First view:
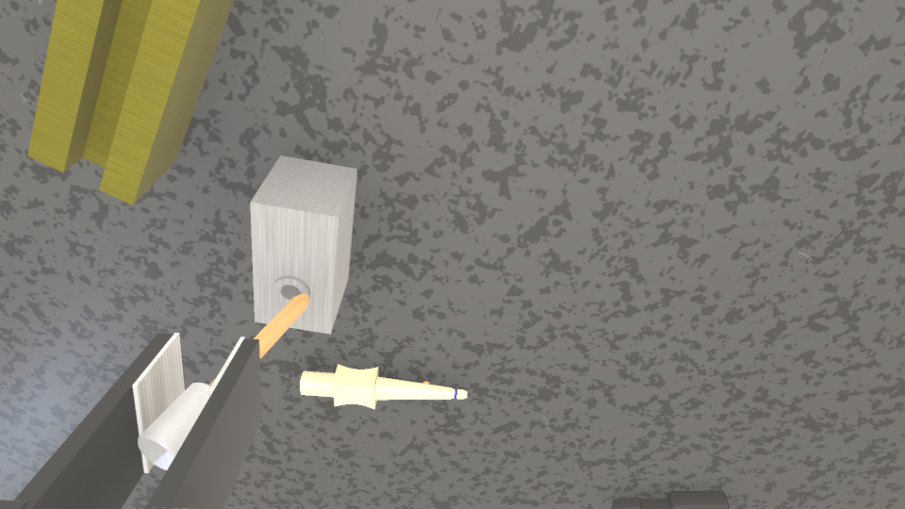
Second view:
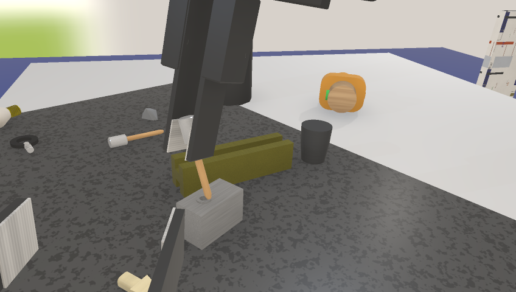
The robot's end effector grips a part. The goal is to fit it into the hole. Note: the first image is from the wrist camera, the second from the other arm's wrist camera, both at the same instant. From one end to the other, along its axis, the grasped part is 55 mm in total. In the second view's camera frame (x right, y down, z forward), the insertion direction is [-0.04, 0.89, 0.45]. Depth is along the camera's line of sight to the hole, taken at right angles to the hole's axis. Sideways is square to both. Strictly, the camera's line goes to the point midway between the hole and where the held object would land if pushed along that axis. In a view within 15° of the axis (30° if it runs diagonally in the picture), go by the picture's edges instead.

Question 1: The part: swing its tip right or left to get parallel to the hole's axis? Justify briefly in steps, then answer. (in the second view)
Tip at (209, 198)
50 mm back along its center line: (188, 125)
If it were straight, that would be at (207, 127)
The difference has a component of 19.5 px left
At about 1.68 px/mm, that's 19.5 / 1.68 = 11.6 mm
Its tail end leans asin(11.6 / 50) = 13° that way, so its tip points right
Answer: left
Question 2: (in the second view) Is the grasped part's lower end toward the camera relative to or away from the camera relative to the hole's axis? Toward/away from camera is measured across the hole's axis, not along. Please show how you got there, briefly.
The second view: tip at (209, 198), hole at (203, 197)
The first view: tip at (305, 297), hole at (290, 293)
Let g be the gap along the axis, d the offset away from the second view's camera, and s the offset to the right in the second view
s ≈ 3.5 mm
In the second view it looks -0.6 mm out along the axis: 0.83 g + 0.56 d = -0.6
In the first view it looks 4.1 mm across the axis (right is positive): -0.88 d + 0.48 s = 4.1
Solving: g = 1.1 mm, d = -2.8 mm
Answer: toward
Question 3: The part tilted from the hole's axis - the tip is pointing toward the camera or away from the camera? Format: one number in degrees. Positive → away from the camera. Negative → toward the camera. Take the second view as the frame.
-12
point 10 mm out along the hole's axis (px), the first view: (280, 317)
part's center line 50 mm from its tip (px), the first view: (176, 434)
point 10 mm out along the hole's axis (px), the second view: (203, 184)
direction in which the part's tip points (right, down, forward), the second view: [0.21, 0.93, 0.29]
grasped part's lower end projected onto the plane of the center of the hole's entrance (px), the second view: (209, 200)
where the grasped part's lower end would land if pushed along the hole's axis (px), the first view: (306, 294)
